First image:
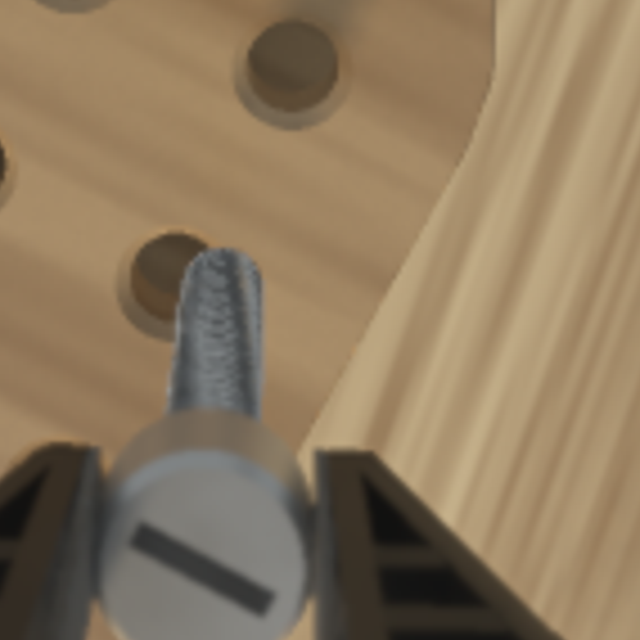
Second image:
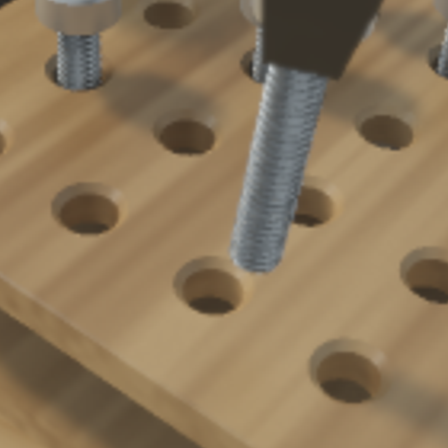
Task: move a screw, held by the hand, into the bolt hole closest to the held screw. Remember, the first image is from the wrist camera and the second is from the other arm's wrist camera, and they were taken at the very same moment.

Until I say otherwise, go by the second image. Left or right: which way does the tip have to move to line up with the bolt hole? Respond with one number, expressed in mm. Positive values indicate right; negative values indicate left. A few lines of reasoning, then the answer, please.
Tip at (255, 255), bolt hole at (213, 285)
Gap along the axis ≈ 10.6 mm
Pushed straight in, it lands at (246, 318)
Its miss has a component of 36.8 px right
Scale that way ≈ 8.55 px/mm
Offset = 36.8 / 8.55 = 4.3 mm
Final answer: -4.3
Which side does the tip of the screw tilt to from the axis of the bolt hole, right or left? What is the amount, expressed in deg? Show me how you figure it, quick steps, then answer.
Tip at (255, 255)
20 mm back along its center line: (287, 119)
If it were straight, that would be at (273, 115)
The difference has a component of 14.0 px right
At about 10.17 px/mm, that's 14.0 / 10.17 = 1.4 mm
Its rear end leans asin(1.4 / 20) = 4° that way, so its tip points left
Final answer: Left, 4°
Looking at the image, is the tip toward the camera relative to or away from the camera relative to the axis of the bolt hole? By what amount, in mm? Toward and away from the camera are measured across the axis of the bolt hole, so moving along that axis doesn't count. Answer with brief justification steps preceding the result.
The second image: tip at (255, 255), bolt hole at (213, 285)
The first image: tip at (223, 285), bolt hole at (175, 283)
Let g be the gap along the axis, d the offset away from the second image's camera, and s the offset to the right in the second image
s ≈ 4.3 mm
In the second image it looks 3.7 mm out along the axis: 0.67 g + 0.74 d - 0.02 s = 3.7
In the first image it looks 3.5 mm across the axis (right is positive): -0.98 d - 0.21 s = 3.5
Solving: g = 10.6 mm, d = -4.5 mm
Final answer: Toward, 4.5 mm
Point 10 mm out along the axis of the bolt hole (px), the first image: (167, 343)
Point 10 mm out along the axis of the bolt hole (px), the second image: (219, 226)
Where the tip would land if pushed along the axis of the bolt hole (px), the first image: (227, 226)
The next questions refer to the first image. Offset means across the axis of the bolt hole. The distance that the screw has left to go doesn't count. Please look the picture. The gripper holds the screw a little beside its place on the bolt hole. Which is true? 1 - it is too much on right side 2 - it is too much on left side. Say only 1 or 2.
1
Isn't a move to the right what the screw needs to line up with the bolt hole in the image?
No
